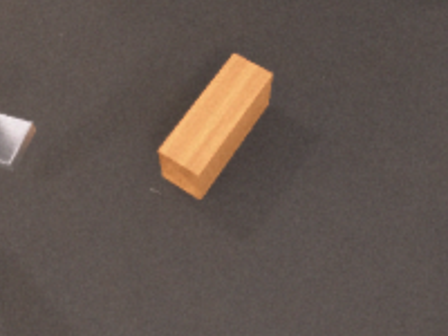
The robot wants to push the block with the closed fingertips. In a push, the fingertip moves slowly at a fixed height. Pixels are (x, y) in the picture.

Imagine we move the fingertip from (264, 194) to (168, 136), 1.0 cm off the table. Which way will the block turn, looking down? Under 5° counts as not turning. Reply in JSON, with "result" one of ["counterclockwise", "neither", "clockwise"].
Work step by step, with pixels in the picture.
In the picture, it goes mostly left.
The center of mass is at (217, 125). Projected to the push's height, it's at (217, 130).
The push's line passes below the center of mass.
Pushing left, below the center of mass, turns it clockwise.
Answer: {"result": "clockwise"}
